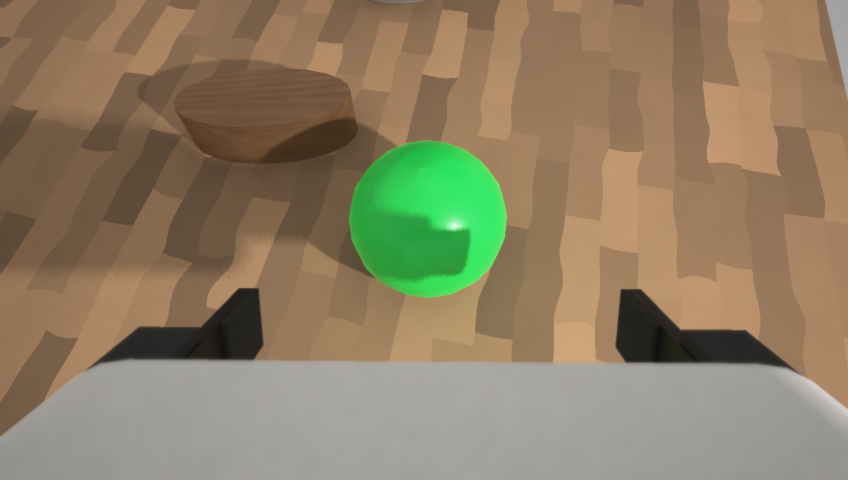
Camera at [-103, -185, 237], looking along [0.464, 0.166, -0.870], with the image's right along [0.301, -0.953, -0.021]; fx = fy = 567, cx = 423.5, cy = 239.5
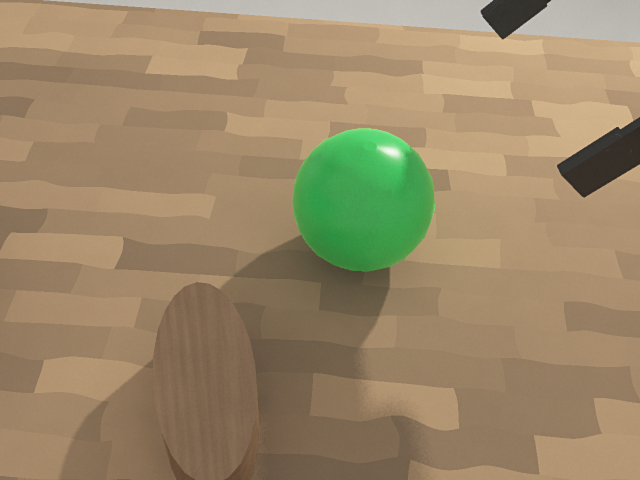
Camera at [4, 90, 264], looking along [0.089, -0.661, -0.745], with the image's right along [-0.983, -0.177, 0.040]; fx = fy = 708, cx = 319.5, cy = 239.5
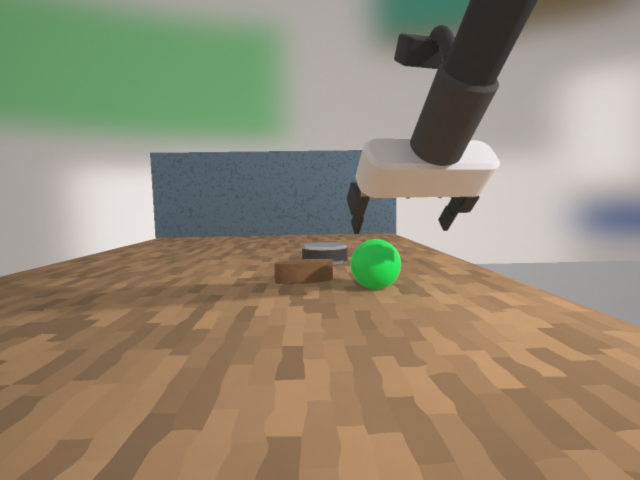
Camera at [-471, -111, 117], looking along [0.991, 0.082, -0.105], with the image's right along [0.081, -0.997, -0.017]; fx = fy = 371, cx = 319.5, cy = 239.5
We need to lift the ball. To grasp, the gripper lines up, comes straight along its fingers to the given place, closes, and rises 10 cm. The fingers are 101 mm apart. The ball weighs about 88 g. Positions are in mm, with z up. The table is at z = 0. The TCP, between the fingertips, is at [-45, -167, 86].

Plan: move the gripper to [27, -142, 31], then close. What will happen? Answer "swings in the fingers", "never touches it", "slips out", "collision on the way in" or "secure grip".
secure grip
